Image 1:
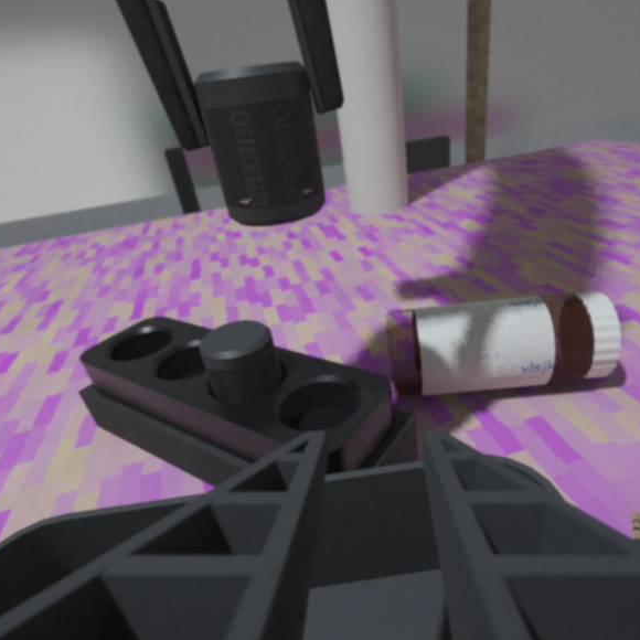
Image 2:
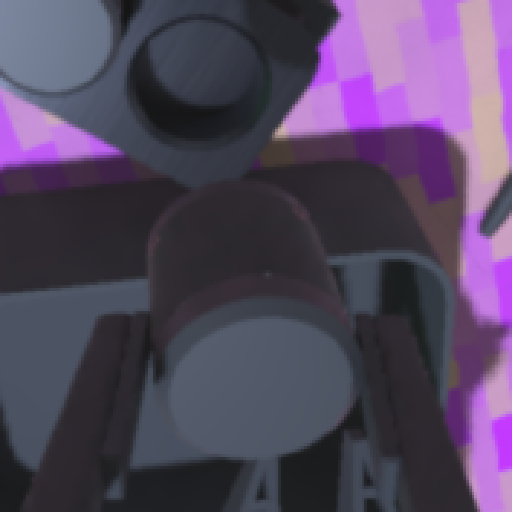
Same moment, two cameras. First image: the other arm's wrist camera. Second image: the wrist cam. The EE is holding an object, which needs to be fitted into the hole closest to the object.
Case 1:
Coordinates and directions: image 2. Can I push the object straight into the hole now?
Yes. It's lined up and straight, so push it straight in.
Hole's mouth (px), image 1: (318, 401)
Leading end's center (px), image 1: (279, 213)
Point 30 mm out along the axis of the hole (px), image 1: (304, 336)
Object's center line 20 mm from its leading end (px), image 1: (264, 143)
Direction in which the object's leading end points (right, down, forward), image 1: [0.11, 0.84, 0.54]
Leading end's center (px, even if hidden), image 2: (232, 249)
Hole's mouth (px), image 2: (199, 86)
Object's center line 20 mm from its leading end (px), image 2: (245, 316)
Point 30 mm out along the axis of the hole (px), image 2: (210, 139)
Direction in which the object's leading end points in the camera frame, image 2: [-0.13, -0.51, 0.85]
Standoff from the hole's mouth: 74 mm
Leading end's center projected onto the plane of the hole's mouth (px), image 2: (198, 86)
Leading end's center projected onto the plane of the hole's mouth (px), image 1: (317, 401)
